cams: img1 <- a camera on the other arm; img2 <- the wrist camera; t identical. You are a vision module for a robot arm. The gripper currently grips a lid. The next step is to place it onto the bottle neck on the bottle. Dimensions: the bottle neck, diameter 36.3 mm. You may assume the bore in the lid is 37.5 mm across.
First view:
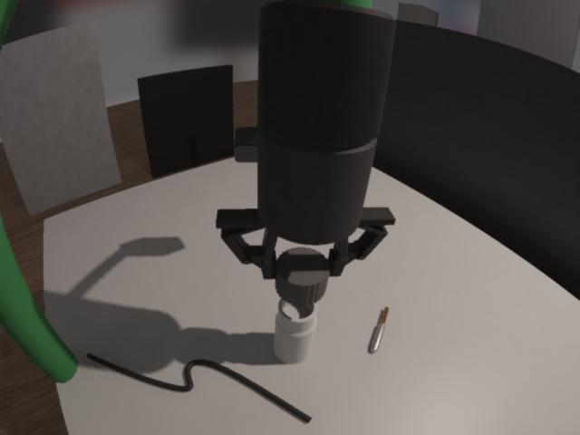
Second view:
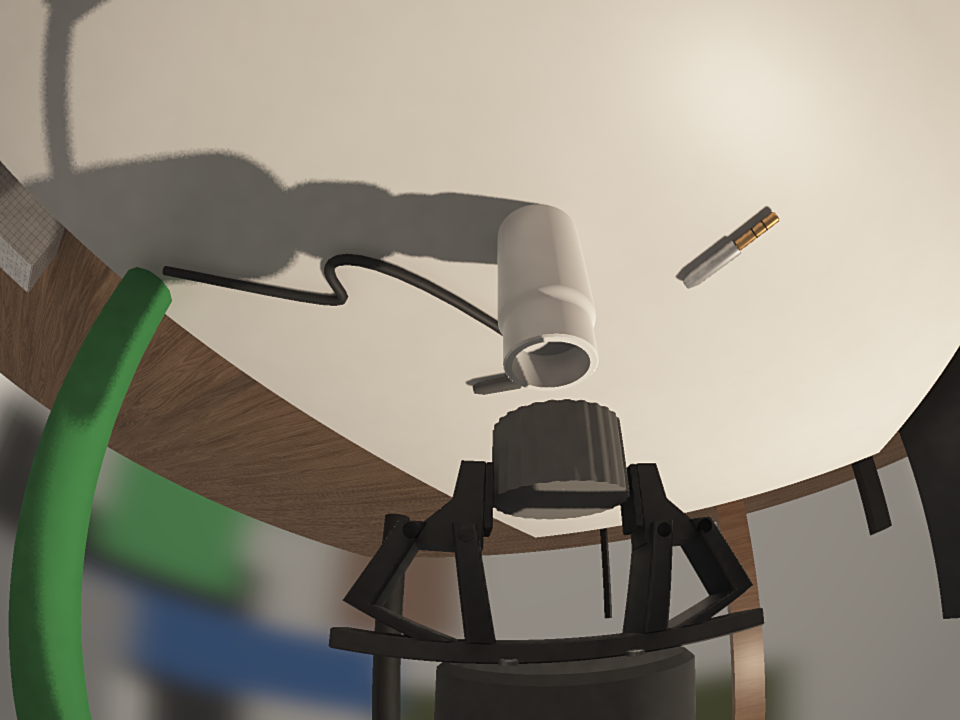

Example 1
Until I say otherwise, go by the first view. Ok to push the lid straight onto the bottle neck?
Yes. It's lined up and straight, so push it straight on.
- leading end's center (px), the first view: [300, 285]
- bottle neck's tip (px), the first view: [298, 305]
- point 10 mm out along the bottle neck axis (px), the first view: [298, 298]
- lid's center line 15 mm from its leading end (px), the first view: [302, 273]
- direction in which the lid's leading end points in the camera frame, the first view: [-0.04, 0.80, 0.60]
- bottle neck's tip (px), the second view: [551, 366]
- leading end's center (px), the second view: [556, 431]
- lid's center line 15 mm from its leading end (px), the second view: [559, 473]
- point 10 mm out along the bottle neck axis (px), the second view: [553, 388]
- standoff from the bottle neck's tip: 27.5 mm
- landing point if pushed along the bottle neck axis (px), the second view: [551, 365]
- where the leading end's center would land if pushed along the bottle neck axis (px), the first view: [298, 305]
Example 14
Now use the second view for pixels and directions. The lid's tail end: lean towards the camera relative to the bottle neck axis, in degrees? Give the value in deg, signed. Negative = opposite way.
0
